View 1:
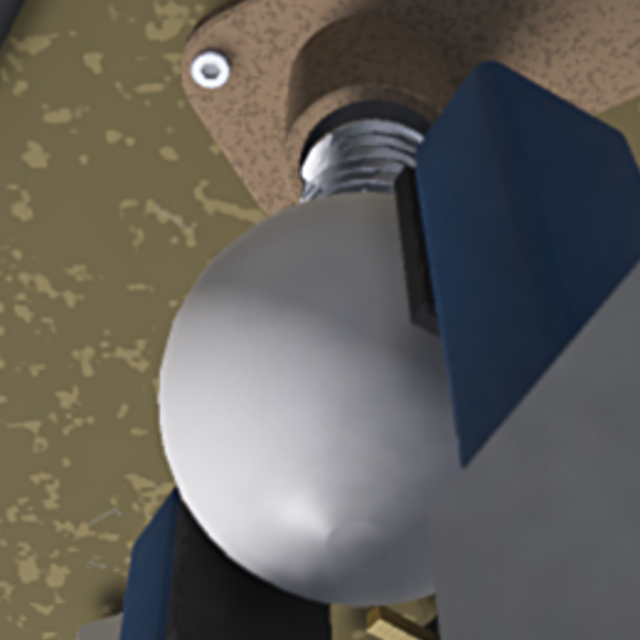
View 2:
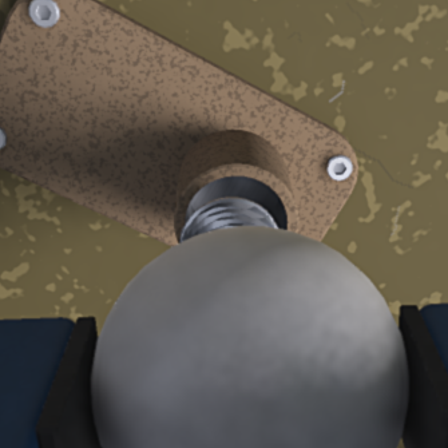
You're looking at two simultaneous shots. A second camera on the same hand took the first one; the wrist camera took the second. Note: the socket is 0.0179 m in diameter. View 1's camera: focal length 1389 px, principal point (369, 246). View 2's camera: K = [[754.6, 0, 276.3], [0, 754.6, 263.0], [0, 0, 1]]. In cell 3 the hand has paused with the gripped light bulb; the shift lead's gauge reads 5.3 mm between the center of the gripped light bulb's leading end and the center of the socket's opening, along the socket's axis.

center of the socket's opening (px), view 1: (373, 166)
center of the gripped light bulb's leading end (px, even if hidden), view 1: (374, 178)
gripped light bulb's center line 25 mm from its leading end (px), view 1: (368, 306)
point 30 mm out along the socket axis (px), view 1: (379, 311)
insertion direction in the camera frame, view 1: [-0.02, -0.54, 0.84]
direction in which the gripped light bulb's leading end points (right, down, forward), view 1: [0.03, -0.56, 0.83]
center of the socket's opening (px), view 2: (236, 224)
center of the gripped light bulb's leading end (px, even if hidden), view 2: (230, 241)
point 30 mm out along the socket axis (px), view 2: (242, 310)
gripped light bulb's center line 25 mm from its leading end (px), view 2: (242, 320)
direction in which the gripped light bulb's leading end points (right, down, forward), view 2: [-0.12, -0.47, 0.88]
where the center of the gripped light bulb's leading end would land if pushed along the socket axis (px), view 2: (229, 228)
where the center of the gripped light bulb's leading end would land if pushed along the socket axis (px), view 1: (373, 156)

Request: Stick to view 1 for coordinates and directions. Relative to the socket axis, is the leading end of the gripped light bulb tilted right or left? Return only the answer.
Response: right

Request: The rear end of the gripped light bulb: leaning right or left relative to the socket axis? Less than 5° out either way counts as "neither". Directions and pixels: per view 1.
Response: neither

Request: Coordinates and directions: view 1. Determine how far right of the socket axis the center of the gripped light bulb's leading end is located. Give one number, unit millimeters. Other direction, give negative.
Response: 0.1

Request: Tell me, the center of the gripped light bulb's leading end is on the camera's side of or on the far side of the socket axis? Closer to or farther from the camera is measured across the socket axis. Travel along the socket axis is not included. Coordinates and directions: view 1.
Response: camera's side

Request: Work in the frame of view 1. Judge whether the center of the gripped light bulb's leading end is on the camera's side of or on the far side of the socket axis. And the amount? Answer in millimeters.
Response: 1.4 mm to the camera's side

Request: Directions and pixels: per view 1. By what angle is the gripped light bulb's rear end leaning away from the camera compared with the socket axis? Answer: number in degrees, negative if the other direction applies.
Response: 1

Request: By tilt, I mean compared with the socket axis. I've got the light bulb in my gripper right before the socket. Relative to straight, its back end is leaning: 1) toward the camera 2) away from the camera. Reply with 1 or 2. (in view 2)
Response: 2

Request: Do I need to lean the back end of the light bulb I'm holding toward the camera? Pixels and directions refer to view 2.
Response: Yes.
